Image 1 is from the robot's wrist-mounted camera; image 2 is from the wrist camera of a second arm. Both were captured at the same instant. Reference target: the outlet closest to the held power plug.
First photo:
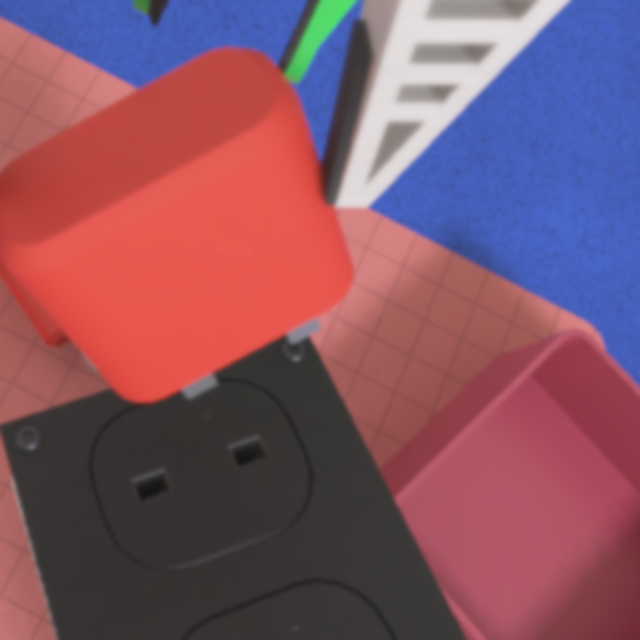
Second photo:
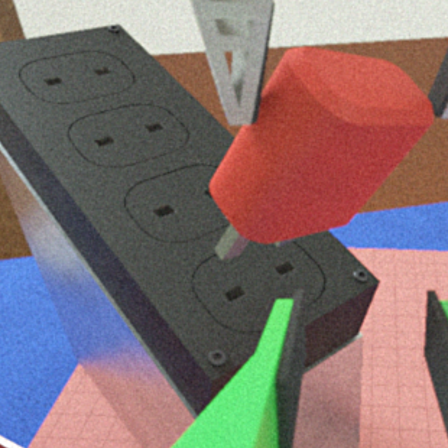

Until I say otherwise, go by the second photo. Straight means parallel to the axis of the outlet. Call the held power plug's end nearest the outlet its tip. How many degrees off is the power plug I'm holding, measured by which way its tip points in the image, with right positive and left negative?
-21°

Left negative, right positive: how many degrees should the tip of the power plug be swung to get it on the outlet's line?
21°

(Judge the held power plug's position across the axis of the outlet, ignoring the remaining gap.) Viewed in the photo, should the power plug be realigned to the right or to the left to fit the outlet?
Right

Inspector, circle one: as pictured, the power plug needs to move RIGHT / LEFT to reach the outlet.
Right

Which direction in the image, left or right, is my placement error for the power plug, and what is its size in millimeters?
Left, 4 mm

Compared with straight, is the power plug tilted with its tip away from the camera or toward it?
It's tilted with its tip toward the camera.

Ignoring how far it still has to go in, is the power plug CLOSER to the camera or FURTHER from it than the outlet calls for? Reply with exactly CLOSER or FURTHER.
CLOSER

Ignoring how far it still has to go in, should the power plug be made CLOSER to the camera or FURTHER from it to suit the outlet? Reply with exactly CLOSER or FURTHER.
FURTHER

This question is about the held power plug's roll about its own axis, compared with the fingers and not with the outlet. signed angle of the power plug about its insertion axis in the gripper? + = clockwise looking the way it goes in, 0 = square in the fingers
-20°

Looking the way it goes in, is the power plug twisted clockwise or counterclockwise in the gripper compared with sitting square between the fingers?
It's twisted counterclockwise in the gripper.

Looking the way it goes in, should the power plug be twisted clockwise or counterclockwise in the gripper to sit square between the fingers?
It should be twisted clockwise in the gripper.
